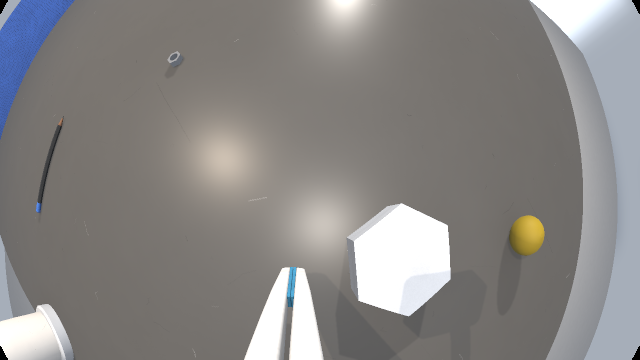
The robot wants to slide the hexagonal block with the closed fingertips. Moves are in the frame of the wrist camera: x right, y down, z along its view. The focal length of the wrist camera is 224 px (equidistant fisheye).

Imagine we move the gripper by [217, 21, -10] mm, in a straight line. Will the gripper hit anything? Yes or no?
Yes

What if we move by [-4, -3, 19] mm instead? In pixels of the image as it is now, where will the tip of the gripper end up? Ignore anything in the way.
[290, 255]

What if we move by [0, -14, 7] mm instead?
[294, 244]
